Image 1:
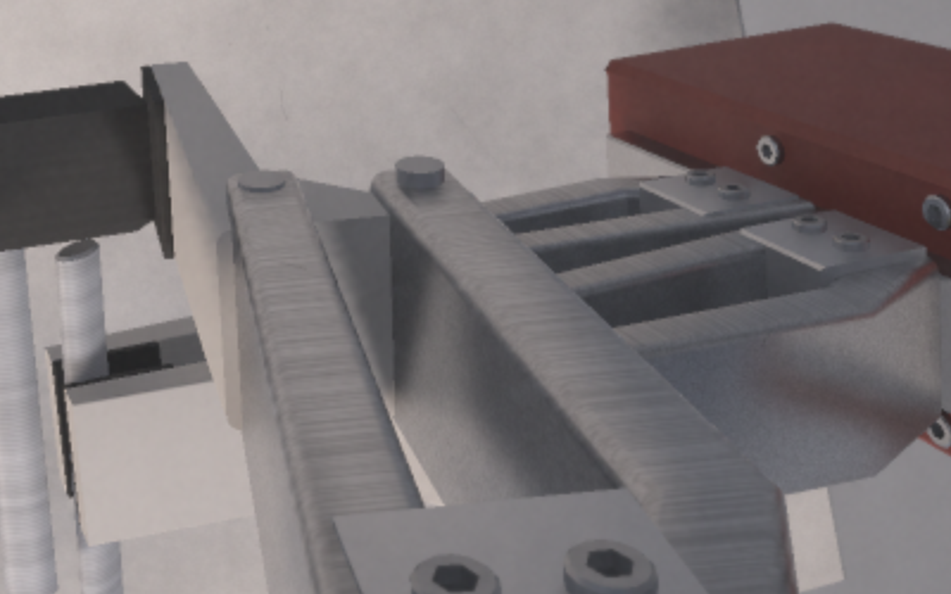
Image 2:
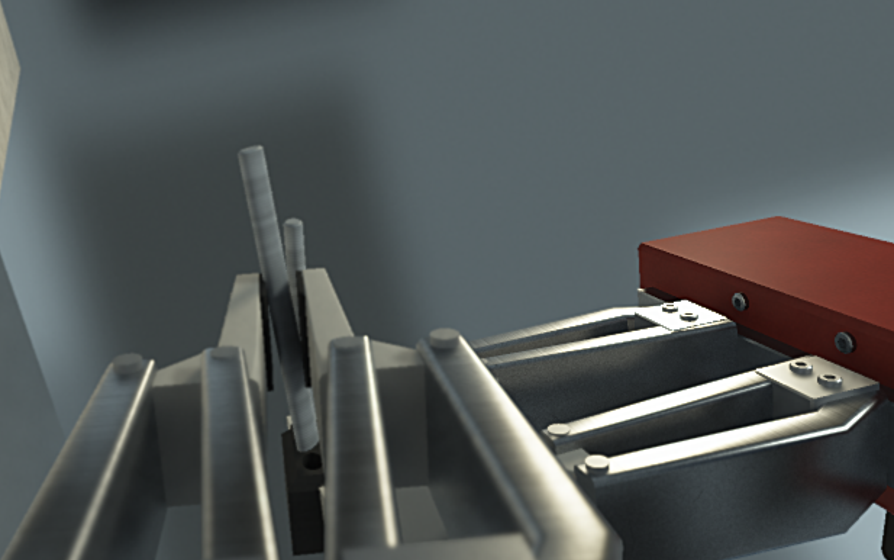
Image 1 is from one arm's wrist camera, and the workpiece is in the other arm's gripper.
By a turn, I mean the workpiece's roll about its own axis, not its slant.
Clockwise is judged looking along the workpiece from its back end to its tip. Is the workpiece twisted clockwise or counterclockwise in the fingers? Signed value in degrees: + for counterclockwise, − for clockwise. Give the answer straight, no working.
-30
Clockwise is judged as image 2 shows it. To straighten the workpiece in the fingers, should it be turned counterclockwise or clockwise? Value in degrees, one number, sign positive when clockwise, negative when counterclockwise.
-30
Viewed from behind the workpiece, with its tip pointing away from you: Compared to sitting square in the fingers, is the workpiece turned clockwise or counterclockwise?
Clockwise
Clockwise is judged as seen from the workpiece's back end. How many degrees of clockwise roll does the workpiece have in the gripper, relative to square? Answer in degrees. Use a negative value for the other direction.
+30
